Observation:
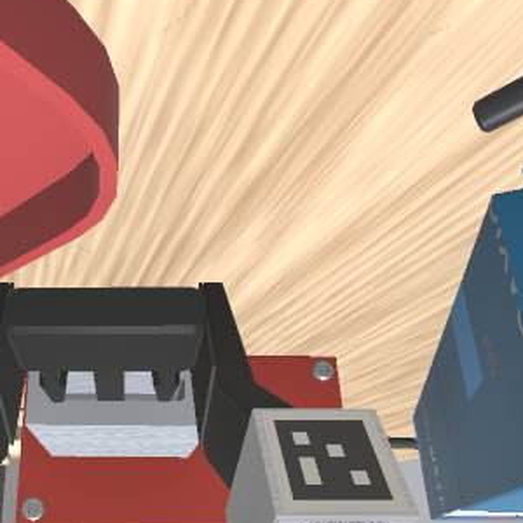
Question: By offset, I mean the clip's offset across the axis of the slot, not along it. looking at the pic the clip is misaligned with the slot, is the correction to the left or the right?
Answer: to the right
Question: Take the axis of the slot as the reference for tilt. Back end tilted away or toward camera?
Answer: away
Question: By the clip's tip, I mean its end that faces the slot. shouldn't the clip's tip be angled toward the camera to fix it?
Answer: no
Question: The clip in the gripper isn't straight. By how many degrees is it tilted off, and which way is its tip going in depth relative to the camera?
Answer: 7°, tip toward the camera
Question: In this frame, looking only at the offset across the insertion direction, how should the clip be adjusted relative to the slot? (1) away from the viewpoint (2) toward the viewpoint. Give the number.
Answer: 1
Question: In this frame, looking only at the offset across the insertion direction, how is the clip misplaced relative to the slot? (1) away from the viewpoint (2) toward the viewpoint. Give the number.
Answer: 2
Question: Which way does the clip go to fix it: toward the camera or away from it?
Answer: Away from the camera, 1 mm.
